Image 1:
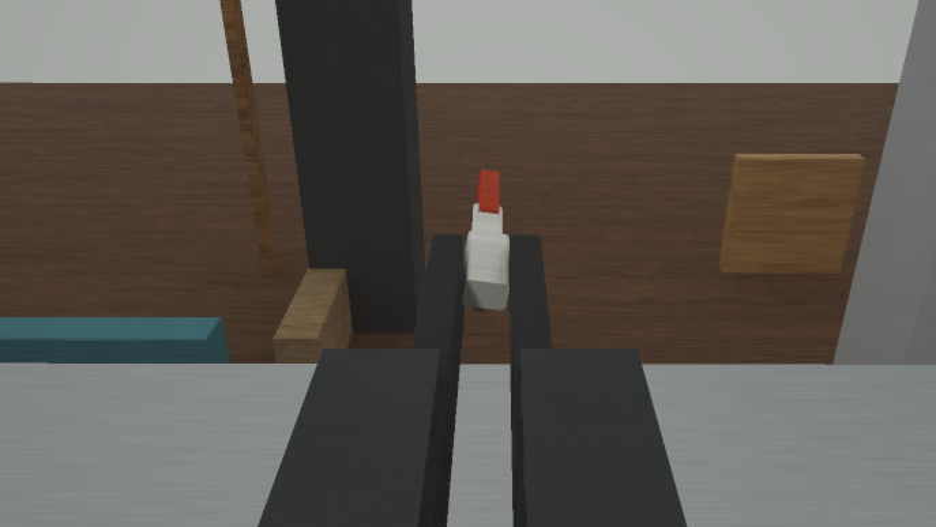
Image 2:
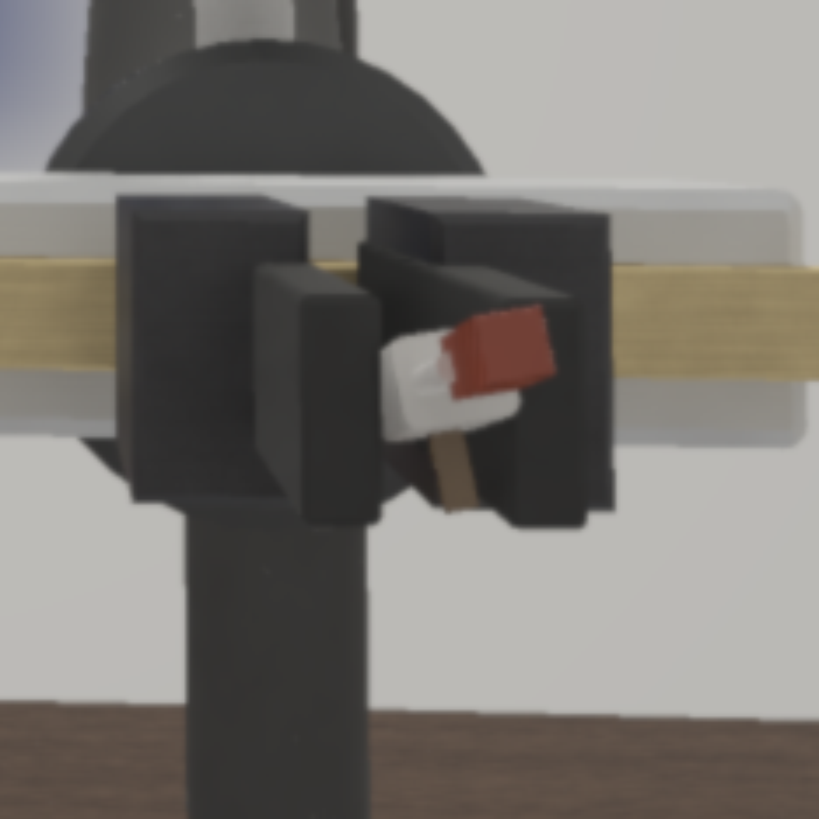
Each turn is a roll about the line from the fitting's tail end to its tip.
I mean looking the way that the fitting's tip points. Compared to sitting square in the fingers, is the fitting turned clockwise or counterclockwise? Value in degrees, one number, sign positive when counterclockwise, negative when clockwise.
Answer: -9.9
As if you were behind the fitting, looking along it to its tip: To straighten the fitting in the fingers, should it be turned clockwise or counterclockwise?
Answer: counterclockwise
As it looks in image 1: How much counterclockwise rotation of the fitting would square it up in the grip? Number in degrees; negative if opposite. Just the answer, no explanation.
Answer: +9.9
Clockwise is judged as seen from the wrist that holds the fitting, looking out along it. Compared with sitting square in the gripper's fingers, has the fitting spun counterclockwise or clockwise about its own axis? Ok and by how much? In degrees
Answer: clockwise, 9.9°
